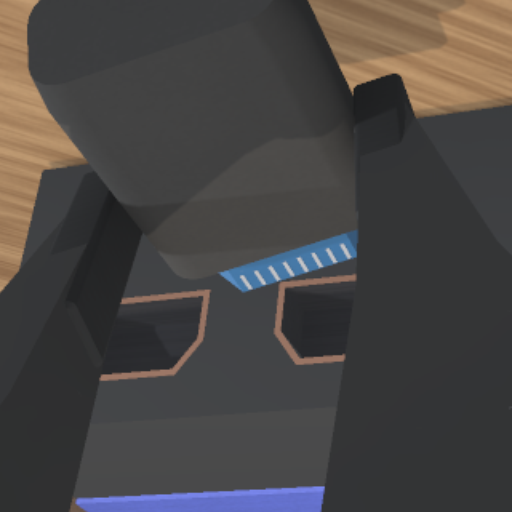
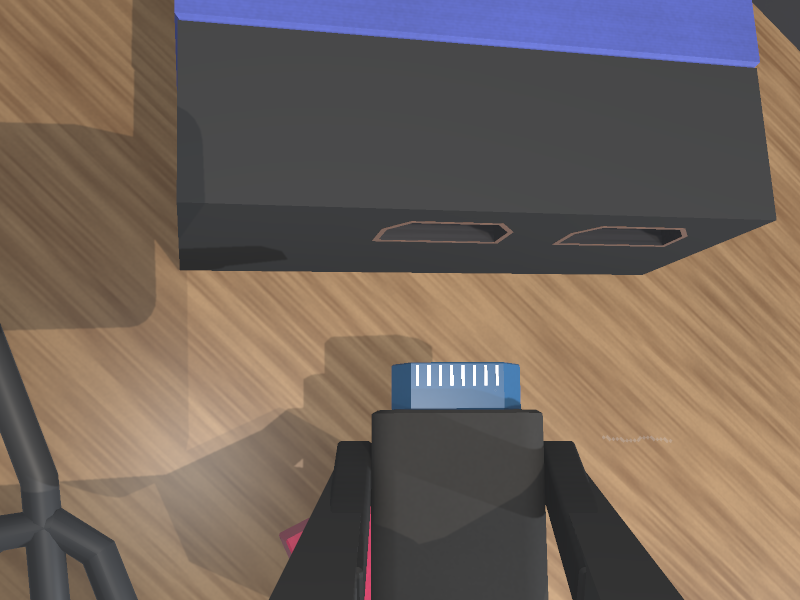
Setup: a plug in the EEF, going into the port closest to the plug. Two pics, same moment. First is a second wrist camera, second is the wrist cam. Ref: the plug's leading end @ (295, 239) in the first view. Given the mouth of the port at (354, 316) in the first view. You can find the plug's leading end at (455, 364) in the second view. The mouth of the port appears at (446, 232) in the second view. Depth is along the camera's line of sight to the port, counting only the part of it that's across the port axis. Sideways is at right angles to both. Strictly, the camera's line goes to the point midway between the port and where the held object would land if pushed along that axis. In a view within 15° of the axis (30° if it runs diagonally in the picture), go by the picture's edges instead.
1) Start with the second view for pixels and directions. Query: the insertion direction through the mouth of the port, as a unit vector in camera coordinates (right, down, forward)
[-0.04, -0.98, 0.18]

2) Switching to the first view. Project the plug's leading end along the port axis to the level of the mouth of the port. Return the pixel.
(354, 321)

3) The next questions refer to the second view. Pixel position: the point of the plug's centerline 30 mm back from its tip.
(457, 539)

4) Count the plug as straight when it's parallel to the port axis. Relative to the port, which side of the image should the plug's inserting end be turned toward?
Left

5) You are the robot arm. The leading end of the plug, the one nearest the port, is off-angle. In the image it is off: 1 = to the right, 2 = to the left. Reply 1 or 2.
1

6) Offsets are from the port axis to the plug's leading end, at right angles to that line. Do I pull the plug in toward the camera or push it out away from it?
Push it out away from the camera, 0.8 mm.

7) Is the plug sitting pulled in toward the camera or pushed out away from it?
Pulled in toward the camera, 0.8 mm.

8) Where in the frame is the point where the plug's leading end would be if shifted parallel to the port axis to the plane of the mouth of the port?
(447, 231)

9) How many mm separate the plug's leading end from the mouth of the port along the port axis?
24.6 mm

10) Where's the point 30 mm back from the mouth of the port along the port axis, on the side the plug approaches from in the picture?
(455, 395)

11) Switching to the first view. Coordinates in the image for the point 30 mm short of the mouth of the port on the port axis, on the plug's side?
(280, 213)

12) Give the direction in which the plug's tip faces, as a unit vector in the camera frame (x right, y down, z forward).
[0.29, 0.58, 0.76]

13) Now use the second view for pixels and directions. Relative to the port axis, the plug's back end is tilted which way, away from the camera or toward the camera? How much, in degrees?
Away, 1 deg

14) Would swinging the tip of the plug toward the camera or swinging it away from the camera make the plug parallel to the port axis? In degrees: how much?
Away, 1 deg

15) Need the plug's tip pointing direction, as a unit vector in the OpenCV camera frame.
[0.00, -0.99, 0.17]

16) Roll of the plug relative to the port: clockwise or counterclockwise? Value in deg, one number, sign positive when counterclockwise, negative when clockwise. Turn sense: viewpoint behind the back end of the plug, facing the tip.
14

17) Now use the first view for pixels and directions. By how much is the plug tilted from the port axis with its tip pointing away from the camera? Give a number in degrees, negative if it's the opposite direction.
0
